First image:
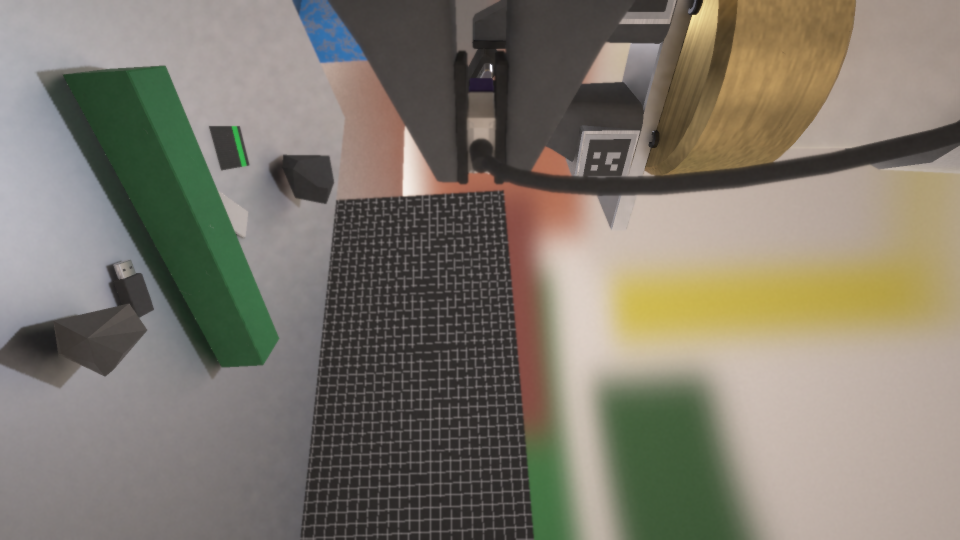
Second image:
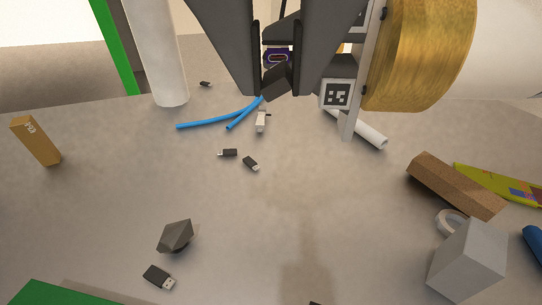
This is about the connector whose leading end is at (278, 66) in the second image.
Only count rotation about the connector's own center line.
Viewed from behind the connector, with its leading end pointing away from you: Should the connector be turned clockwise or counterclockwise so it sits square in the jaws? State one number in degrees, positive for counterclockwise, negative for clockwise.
-31
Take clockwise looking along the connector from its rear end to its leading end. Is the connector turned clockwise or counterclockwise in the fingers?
counterclockwise
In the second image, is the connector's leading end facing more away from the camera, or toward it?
away
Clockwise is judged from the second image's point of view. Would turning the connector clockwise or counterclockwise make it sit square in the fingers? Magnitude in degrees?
31 degrees clockwise
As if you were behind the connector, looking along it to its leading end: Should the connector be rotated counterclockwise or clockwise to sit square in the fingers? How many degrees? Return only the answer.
31 degrees clockwise
